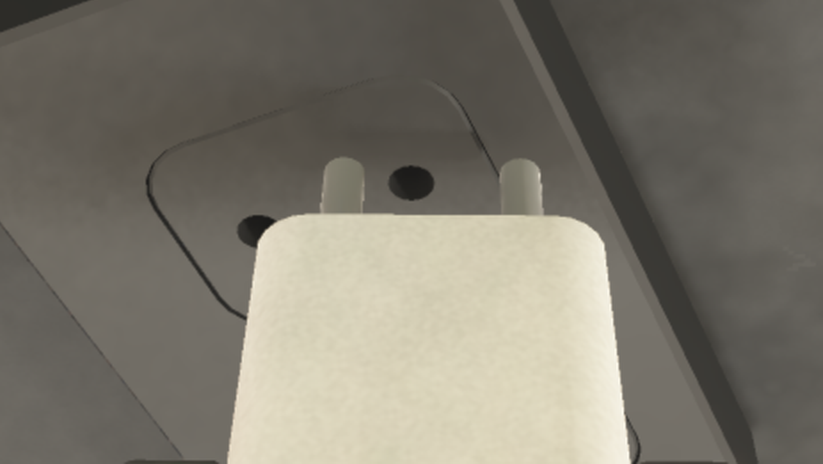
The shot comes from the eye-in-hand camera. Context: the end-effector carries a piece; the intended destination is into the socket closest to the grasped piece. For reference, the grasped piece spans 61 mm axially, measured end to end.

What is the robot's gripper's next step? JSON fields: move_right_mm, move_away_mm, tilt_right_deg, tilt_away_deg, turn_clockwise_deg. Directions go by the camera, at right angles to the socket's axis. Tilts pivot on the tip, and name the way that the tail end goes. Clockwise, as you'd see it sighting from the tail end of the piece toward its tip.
{"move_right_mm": -10.6, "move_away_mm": 9.6, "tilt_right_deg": 0, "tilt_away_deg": 0, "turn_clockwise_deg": -23}
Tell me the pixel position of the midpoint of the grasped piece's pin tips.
x=432, y=170
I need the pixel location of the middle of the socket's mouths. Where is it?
x=334, y=207
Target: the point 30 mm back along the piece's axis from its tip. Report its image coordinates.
x=430, y=385
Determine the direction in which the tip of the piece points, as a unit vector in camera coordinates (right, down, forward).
[-0.01, -0.55, 0.84]
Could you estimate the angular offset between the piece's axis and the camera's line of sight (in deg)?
41.2°
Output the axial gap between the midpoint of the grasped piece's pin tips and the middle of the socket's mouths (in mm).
3.9 mm
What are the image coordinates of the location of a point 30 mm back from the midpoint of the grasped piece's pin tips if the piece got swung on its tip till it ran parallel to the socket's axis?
x=430, y=385
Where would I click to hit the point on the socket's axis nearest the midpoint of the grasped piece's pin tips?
x=332, y=231
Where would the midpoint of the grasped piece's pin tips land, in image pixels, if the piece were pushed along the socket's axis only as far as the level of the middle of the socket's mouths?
x=432, y=147
